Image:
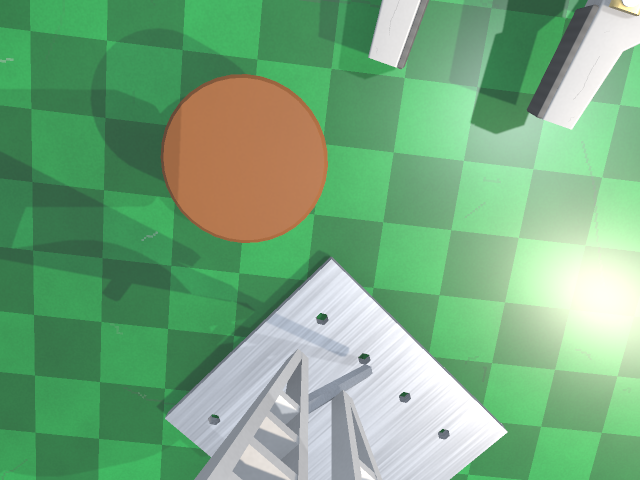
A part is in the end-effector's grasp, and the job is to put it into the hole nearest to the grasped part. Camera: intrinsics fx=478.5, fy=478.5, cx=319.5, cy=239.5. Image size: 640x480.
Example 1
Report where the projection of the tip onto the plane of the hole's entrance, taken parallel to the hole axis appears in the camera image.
(364,359)
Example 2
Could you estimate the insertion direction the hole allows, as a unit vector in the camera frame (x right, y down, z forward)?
[-0.01, -0.22, 0.98]
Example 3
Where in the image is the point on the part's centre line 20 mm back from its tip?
(345,382)
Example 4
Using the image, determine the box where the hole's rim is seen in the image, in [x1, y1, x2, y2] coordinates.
[358, 353, 370, 364]
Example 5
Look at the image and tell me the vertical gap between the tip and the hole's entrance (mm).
8.3
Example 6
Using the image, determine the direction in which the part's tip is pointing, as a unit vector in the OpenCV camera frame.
[0.40, 0.07, 0.91]
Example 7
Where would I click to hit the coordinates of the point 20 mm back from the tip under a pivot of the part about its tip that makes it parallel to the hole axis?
(373,403)
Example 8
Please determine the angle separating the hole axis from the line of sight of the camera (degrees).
27
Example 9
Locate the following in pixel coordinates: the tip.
(366,370)
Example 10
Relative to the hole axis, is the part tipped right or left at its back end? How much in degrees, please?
20° left
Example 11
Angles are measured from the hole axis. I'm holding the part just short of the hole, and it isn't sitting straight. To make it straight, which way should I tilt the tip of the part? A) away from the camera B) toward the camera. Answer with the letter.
B
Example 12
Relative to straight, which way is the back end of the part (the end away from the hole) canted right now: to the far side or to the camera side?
Camera side
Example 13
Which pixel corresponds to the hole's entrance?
(364,359)
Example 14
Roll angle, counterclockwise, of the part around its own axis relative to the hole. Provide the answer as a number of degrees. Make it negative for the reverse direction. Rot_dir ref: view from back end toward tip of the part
0
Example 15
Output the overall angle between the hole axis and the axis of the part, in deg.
29
